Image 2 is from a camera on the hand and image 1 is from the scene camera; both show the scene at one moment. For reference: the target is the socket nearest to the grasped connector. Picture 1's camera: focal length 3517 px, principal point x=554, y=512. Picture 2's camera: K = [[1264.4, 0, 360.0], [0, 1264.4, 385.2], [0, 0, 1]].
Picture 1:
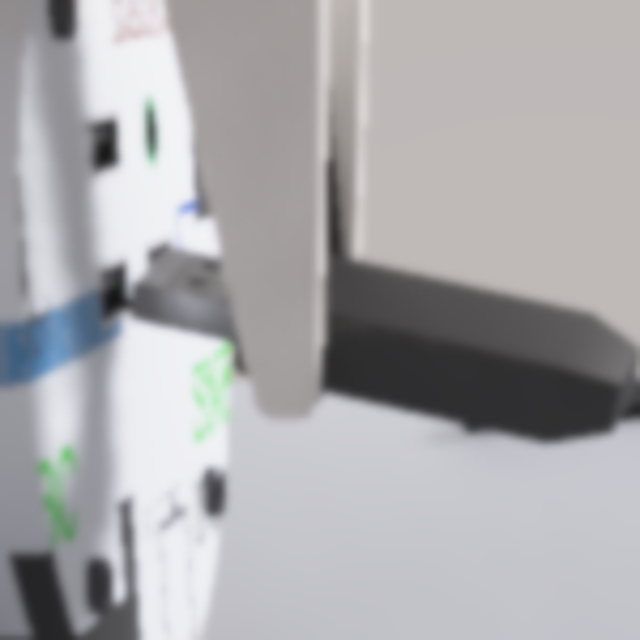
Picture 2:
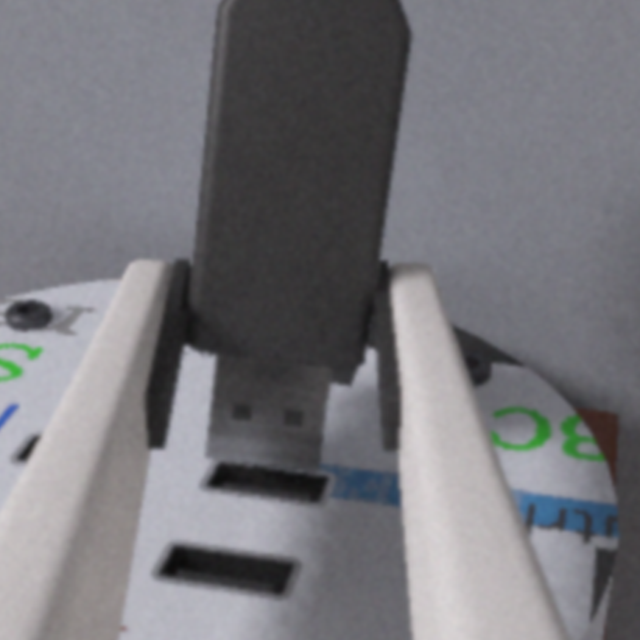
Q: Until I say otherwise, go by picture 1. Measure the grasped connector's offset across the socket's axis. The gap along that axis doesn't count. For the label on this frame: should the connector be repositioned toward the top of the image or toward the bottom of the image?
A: Bottom
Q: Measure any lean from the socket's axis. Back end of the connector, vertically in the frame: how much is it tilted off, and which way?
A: 14.2°, down
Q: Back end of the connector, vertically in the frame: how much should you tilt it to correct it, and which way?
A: 14.2°, up
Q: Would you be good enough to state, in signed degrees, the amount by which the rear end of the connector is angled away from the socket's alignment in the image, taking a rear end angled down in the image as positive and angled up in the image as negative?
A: +14.2°
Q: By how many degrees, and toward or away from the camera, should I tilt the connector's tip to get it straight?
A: 2.5 degrees, toward the camera.
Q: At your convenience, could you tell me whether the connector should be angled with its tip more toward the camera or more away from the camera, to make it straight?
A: Toward
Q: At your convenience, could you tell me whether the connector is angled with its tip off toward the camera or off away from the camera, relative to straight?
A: Away
